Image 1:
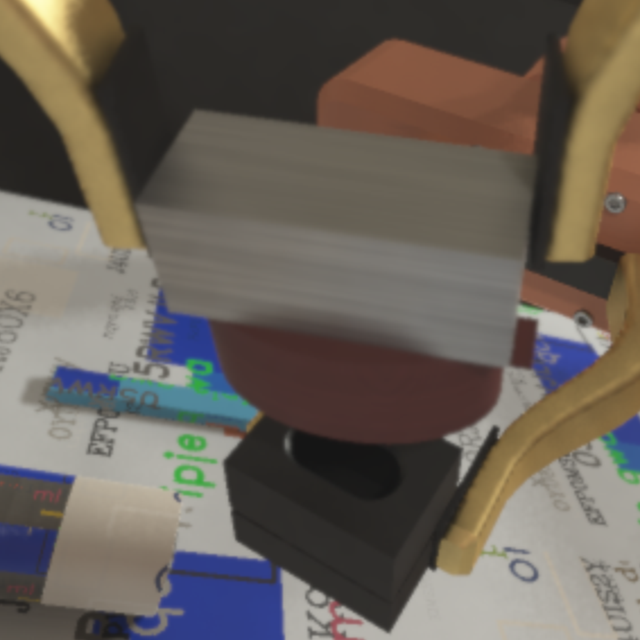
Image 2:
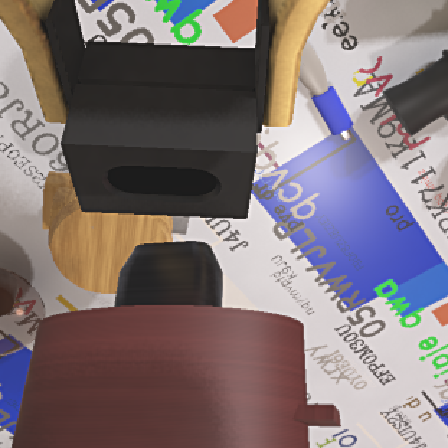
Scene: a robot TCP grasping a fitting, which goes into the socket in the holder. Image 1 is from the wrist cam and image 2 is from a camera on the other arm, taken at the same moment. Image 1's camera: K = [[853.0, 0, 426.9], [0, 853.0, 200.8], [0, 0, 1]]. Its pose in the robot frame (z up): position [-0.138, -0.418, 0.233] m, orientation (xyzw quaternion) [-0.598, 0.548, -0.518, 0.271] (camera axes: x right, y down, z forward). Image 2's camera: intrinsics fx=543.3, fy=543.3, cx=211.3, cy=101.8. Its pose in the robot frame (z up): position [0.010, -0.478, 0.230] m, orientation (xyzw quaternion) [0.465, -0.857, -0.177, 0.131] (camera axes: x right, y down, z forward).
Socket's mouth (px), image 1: (344, 454)
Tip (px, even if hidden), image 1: (362, 414)
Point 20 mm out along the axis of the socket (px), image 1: (344, 369)
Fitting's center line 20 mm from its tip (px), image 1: (355, 327)
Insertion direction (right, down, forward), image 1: [-0.06, 0.77, 0.63]
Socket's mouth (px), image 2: (161, 184)
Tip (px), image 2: (172, 248)
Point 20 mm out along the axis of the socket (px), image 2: (148, 305)
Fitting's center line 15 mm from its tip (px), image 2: (163, 355)
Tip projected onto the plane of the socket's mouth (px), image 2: (178, 183)
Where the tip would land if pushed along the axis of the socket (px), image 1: (361, 460)
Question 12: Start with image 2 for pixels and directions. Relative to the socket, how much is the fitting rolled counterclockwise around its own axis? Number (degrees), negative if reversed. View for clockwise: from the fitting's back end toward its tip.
17.9
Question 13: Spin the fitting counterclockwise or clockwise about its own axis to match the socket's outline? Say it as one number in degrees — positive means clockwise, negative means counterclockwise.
17.9
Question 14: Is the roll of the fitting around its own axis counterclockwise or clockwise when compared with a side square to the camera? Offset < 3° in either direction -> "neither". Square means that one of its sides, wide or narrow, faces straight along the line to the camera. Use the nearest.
Counterclockwise
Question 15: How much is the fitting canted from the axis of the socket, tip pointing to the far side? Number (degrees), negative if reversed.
-5.2
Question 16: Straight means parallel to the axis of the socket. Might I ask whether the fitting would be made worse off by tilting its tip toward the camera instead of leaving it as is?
Yes
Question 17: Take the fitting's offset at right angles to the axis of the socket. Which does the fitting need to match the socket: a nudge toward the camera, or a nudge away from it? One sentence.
It needs a nudge away from the camera.
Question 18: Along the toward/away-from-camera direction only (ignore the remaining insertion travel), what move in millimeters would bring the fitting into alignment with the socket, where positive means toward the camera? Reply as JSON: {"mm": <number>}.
{"mm": -0.7}
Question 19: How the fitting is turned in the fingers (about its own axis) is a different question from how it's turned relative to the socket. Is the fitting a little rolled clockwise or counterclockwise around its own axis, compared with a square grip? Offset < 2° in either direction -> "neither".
Clockwise
